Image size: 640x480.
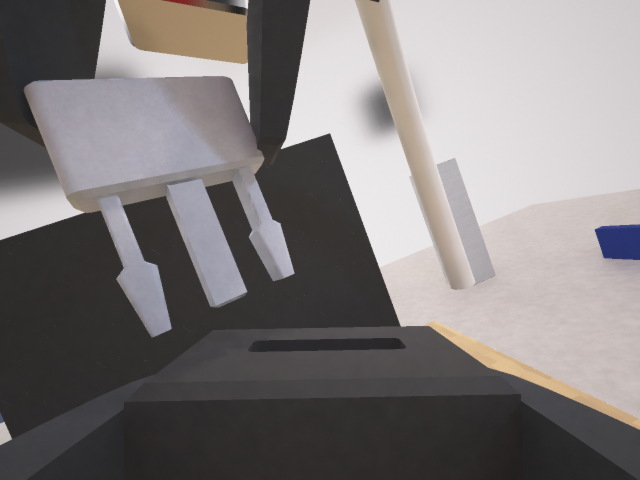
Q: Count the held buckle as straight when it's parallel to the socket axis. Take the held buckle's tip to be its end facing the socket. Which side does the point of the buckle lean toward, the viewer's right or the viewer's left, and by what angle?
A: The viewer's right, 21°

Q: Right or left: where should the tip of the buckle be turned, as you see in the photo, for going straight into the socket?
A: left

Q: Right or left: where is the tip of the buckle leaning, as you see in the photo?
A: right

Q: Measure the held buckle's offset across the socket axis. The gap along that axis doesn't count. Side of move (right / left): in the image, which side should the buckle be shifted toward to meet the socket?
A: Right

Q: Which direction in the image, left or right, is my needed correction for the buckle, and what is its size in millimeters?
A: Right, 18.4 mm

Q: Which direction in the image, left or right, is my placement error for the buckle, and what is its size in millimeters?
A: Left, 18.4 mm

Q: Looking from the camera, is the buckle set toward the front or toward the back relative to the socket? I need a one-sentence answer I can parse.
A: It is set toward the front.

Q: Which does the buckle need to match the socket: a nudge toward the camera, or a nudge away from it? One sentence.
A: It needs a nudge away from the camera.

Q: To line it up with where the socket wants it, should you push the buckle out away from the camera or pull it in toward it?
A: Push out
